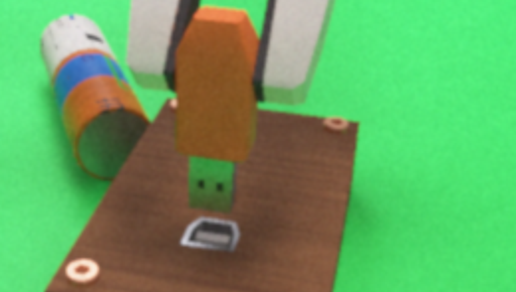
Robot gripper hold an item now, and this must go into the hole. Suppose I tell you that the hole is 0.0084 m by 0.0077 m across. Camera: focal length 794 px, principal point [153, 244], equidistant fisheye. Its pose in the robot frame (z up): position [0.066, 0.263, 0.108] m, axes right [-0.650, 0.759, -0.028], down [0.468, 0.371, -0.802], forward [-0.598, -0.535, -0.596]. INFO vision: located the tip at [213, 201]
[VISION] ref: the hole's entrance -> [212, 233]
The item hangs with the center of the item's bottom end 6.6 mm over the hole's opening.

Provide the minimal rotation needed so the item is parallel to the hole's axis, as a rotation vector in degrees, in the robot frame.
[0, 2, 0]
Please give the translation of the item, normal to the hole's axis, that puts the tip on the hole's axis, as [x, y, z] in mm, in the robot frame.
[1.0, 0.7, 0.0]
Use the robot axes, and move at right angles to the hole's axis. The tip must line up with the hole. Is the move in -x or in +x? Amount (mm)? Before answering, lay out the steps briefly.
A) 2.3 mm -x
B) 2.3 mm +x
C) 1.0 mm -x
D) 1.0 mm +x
Move right ≈ 0.0 mm, along [-0.59, 0.80, 0.00]
Move away from the camera ≈ -1.2 mm, along [-0.80, -0.59, 0.00]
x: 0.0 × -0.59 + -1.2 × -0.8 = 1.0 mm
Answer: D
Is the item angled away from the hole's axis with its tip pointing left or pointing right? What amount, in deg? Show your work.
Tip at [213, 201]
30 mm back along its center line: [219, 53]
If it were straight, that would be at [215, 54]
The difference has a component of 4.0 px right
At about 5.89 px/mm, that's 4.0 / 5.89 = 0.7 mm
Its rear end leans asin(0.7 / 30) = 1° that way, so its tip points left
Answer: left, 1°
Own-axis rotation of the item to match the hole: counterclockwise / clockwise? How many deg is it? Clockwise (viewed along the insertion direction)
0°
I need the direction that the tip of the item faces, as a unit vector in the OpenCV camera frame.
[0.00, 0.81, 0.58]
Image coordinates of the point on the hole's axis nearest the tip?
[213, 205]
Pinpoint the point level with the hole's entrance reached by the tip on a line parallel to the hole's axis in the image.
[213, 230]
